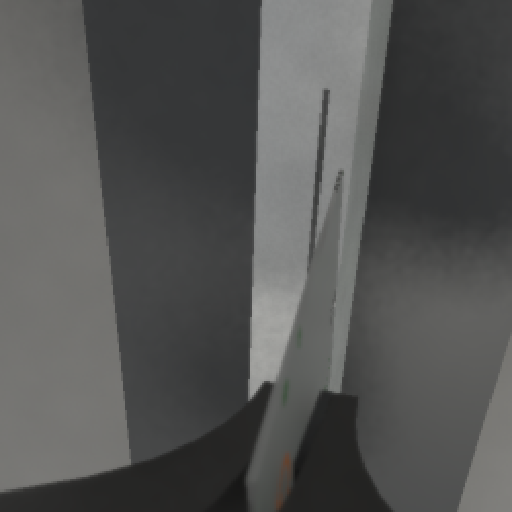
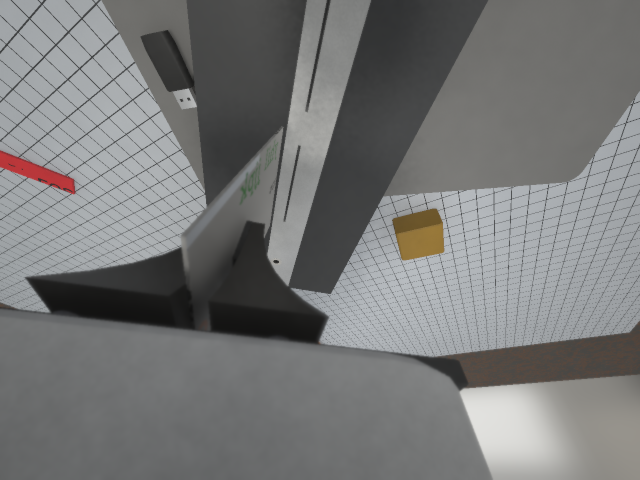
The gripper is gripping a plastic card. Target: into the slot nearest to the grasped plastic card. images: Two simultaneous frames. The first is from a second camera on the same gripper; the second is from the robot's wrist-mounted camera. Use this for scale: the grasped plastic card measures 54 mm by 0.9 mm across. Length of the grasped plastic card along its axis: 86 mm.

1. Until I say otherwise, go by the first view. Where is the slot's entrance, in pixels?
(314, 216)
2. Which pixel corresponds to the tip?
(334, 286)
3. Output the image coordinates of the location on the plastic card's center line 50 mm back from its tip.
(304, 427)
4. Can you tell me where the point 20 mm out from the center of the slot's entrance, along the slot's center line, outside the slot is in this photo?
(294, 233)
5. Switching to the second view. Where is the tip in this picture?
(275, 181)
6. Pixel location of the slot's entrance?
(290, 188)
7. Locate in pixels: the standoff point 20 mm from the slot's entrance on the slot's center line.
(286, 211)
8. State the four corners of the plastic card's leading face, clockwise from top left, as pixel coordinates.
(281, 129), (283, 130), (270, 223), (268, 222)
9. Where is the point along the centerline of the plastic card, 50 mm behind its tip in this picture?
(242, 238)
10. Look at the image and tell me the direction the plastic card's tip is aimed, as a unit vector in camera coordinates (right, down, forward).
[0.09, -0.58, 0.81]
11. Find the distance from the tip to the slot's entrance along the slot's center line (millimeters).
13.4 mm
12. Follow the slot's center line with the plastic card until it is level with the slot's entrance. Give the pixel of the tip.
(278, 167)
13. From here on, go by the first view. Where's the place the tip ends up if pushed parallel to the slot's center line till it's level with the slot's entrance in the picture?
(344, 271)
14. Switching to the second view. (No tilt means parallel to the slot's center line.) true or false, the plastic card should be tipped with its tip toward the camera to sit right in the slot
true
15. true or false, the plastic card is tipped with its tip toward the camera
false
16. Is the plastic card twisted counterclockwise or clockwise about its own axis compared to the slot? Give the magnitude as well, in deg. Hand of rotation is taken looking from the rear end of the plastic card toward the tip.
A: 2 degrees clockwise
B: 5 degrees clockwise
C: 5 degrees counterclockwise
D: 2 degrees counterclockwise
D
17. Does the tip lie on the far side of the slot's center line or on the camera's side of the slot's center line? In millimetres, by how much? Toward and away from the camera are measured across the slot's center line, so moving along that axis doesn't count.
Camera's side, 11.6 mm
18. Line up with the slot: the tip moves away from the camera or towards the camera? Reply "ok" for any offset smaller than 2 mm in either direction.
Away
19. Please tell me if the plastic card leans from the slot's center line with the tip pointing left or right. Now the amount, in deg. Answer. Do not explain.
Right, 6 degrees
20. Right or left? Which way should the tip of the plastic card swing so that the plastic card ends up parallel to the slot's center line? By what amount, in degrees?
Left, 6 degrees
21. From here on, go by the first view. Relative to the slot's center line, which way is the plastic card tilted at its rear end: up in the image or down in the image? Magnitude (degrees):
Down, 11 degrees
